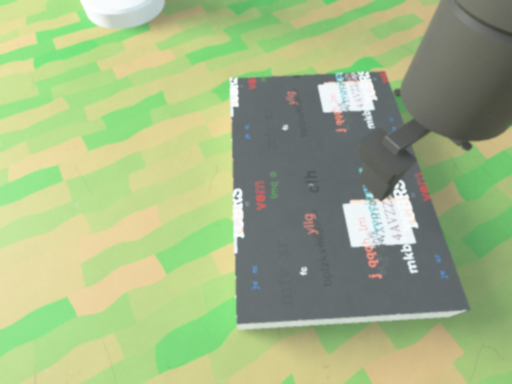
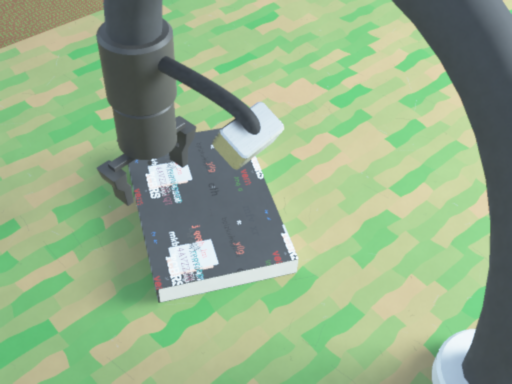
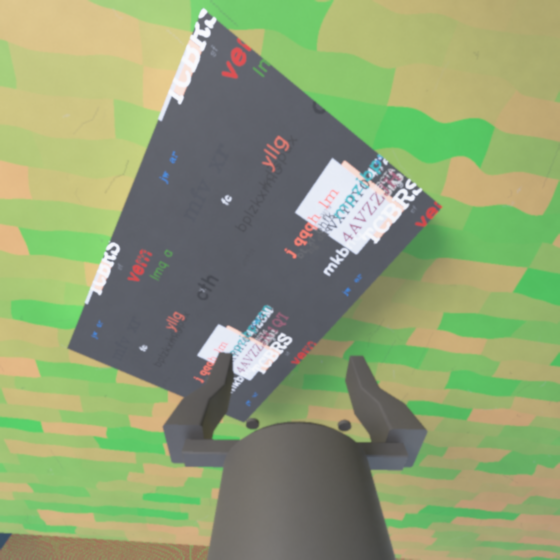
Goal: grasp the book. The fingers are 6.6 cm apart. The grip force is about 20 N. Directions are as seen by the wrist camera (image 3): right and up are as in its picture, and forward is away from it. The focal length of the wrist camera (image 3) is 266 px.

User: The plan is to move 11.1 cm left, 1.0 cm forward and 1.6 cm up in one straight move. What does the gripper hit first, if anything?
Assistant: Nothing

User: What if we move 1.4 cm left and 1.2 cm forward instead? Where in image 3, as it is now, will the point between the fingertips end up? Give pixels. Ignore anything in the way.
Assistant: (267, 361)

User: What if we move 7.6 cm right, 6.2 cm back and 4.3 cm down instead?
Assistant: (517, 552)

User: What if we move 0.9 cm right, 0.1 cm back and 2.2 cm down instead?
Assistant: (305, 406)

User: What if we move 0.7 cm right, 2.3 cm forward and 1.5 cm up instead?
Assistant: (299, 334)

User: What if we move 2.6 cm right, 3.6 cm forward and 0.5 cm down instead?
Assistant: (324, 357)
